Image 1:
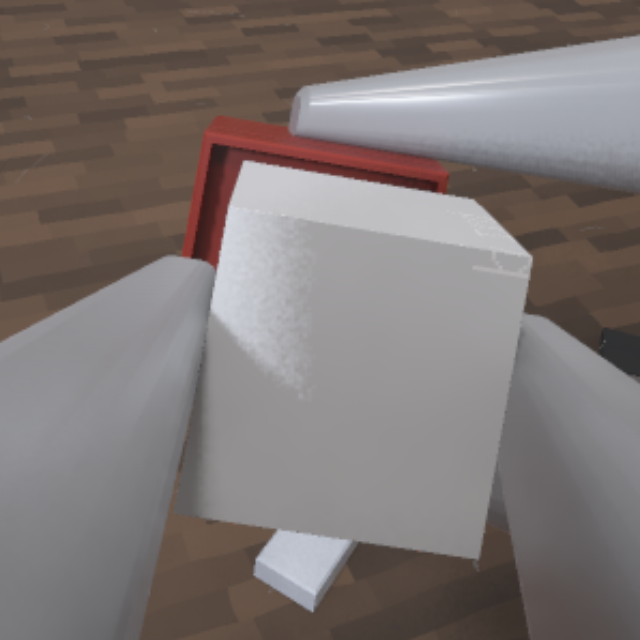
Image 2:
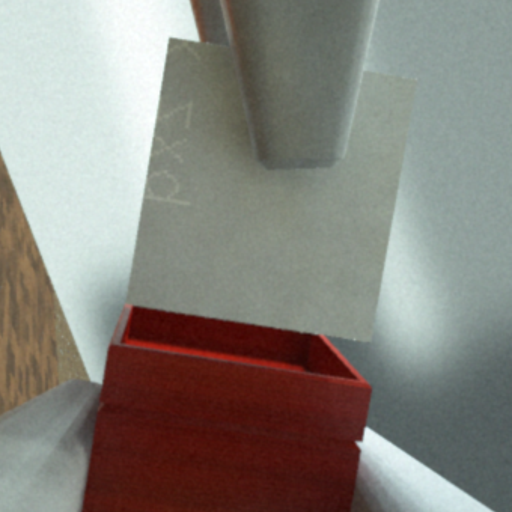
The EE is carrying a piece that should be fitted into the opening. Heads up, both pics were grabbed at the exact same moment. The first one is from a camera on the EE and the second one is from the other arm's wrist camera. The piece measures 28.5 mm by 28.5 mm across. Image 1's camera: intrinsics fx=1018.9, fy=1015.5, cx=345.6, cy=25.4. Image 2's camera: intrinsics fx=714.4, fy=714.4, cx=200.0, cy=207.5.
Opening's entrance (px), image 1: (305, 275)
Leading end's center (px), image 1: (338, 295)
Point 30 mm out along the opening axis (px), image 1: (309, 352)
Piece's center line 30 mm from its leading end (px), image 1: (354, 382)
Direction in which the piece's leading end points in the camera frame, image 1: [-0.05, -0.01, 1.00]
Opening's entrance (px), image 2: (231, 335)
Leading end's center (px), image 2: (238, 301)
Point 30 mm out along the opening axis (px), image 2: (267, 122)
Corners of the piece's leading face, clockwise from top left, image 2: (138, 270), (320, 298), (370, 342), (125, 304)
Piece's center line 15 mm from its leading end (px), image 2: (256, 190)
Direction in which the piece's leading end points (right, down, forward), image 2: [-0.16, 0.99, 0.04]
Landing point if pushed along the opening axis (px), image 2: (231, 341)
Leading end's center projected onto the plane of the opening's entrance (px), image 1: (337, 283)

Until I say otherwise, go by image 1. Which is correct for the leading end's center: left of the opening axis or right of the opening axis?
Right

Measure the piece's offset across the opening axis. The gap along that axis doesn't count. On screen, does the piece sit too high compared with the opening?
No

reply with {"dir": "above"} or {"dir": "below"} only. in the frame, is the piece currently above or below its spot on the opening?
{"dir": "below"}

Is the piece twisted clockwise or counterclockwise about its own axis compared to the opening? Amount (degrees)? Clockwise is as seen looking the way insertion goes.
0°

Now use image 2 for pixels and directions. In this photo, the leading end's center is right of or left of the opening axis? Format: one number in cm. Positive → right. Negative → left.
0.02

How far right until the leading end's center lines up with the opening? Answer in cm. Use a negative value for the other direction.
-0.02
